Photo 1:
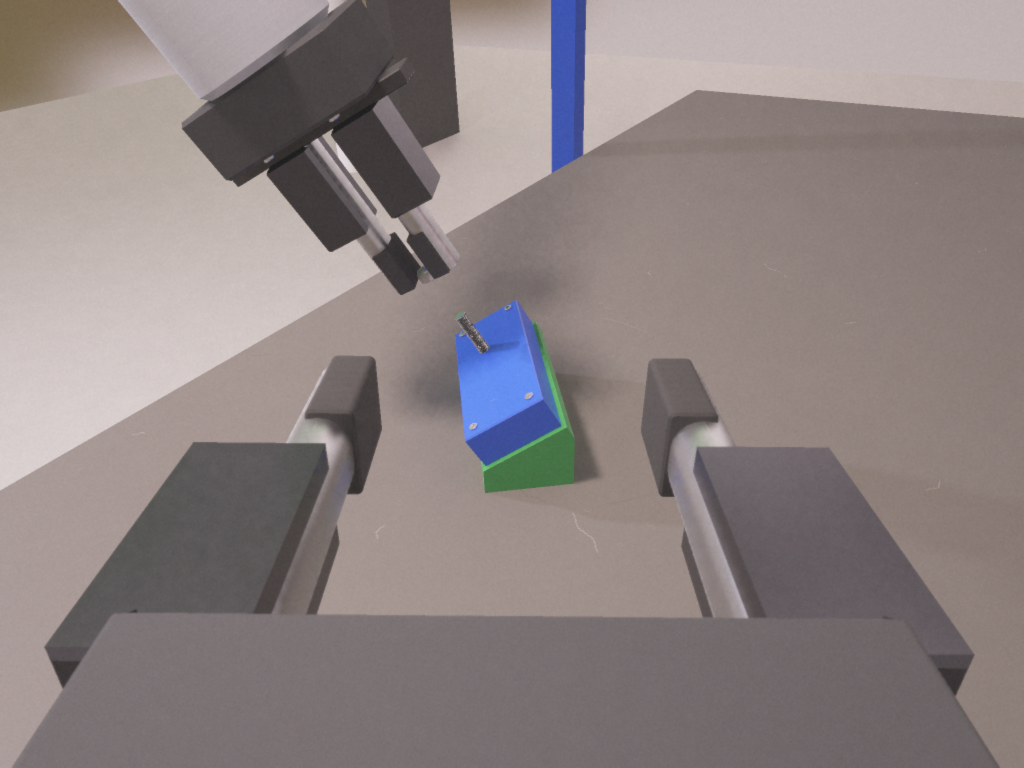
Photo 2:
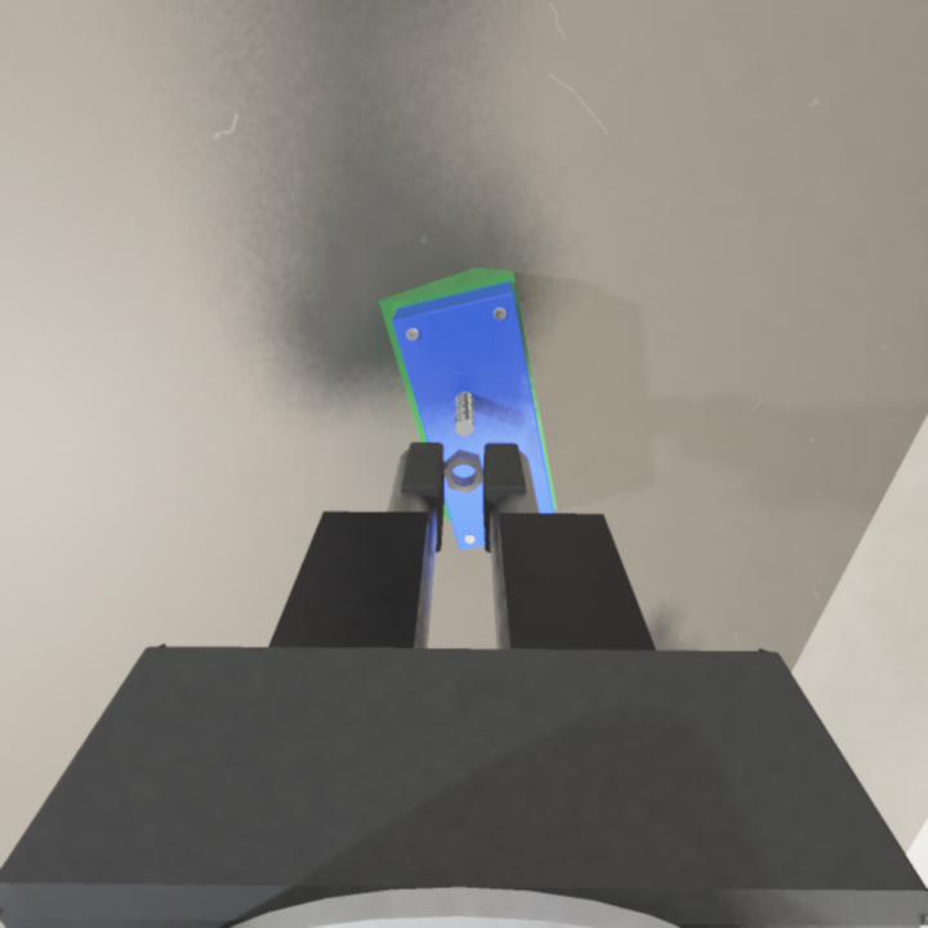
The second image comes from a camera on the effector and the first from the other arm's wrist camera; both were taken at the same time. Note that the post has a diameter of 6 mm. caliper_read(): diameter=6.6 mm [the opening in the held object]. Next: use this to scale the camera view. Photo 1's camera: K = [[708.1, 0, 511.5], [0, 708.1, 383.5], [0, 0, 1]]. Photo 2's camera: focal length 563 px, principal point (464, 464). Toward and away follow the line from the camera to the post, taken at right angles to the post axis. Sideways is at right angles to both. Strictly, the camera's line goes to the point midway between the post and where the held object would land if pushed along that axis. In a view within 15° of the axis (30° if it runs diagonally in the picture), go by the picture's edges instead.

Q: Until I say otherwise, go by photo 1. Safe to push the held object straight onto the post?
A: Yes. It's lined up and straight, so guide it straight on.
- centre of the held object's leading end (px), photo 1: (431, 276)
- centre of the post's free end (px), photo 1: (459, 315)
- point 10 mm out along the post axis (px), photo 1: (448, 300)
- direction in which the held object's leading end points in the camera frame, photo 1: [0.50, 0.68, 0.53]
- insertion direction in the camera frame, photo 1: [0.50, 0.68, 0.53]
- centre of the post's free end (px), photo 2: (464, 428)
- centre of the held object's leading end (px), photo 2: (464, 466)
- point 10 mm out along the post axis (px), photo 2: (464, 442)
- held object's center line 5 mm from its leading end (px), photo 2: (463, 475)
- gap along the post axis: 24.6 mm
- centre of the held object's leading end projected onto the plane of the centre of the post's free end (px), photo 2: (464, 428)
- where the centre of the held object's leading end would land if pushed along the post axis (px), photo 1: (459, 315)
